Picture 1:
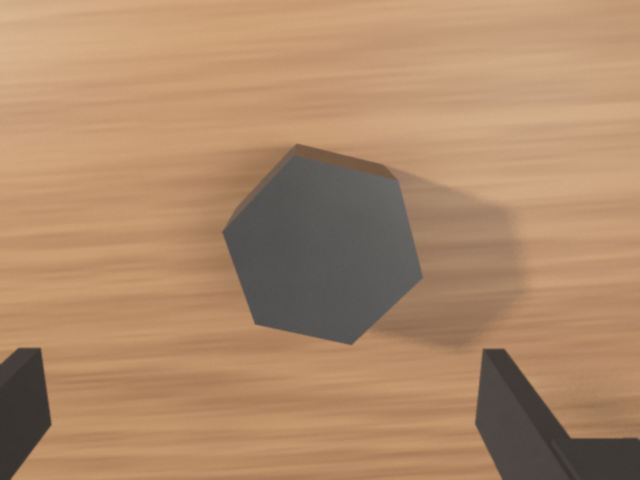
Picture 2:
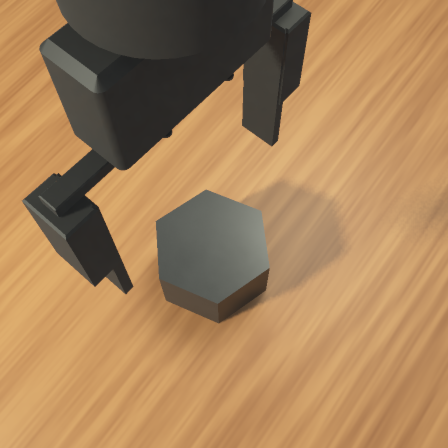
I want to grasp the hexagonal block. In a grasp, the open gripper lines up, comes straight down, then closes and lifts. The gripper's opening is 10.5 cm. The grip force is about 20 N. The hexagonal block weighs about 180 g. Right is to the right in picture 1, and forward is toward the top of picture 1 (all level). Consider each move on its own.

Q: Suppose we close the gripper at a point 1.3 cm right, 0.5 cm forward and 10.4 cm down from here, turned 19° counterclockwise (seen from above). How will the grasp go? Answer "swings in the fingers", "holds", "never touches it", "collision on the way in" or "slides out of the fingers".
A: holds

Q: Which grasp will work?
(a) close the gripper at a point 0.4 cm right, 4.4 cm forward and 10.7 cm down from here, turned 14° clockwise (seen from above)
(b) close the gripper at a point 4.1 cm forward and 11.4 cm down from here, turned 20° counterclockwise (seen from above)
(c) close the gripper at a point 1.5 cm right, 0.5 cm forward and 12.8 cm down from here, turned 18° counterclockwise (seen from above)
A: (c)

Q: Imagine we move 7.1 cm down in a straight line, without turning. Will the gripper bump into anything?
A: No

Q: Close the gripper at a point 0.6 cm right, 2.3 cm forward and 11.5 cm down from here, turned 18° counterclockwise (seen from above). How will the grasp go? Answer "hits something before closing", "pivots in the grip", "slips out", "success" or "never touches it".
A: success

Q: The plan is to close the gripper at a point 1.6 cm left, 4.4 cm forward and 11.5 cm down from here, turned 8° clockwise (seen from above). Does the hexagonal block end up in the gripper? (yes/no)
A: no

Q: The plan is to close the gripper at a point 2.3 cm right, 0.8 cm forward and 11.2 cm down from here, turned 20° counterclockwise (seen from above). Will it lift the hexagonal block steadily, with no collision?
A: Yes.

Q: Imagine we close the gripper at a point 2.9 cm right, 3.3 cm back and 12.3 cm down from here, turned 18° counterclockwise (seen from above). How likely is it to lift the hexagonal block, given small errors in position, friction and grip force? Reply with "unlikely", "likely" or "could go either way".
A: unlikely

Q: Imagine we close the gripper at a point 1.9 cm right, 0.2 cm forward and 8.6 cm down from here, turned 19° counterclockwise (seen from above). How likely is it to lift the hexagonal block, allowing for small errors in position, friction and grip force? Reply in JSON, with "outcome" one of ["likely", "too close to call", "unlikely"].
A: {"outcome": "unlikely"}

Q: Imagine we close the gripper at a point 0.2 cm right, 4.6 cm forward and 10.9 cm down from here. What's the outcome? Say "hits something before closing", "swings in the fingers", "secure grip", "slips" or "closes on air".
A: slips

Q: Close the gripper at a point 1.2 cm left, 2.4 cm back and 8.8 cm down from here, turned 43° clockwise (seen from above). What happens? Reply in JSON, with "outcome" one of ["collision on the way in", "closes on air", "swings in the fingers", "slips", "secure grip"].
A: {"outcome": "closes on air"}
